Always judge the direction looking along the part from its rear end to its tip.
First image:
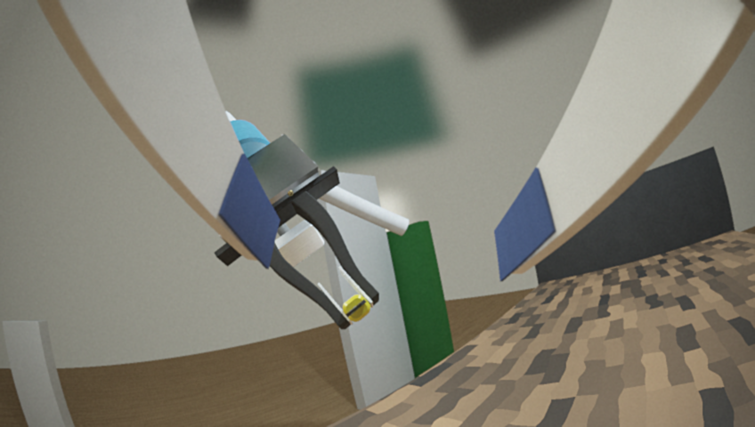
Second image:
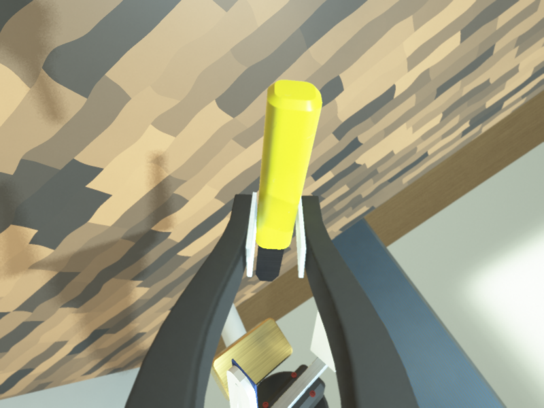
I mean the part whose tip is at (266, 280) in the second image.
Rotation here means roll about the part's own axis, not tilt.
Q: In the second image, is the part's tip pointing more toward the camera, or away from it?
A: Away
